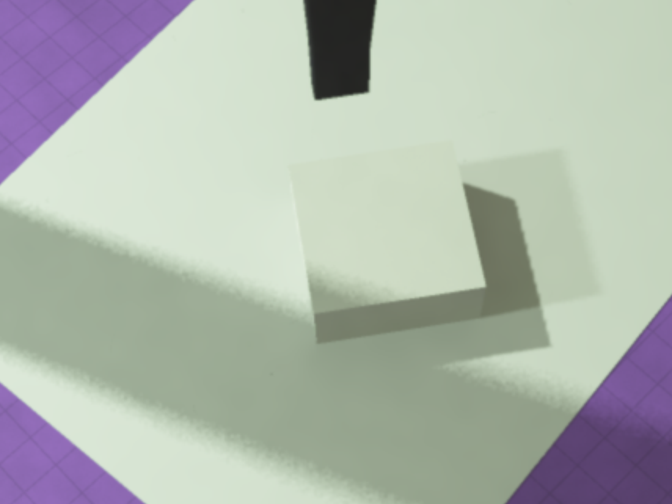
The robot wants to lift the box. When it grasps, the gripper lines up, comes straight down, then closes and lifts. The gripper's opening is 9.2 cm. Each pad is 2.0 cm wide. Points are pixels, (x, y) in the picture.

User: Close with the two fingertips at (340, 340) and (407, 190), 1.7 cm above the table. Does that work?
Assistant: No
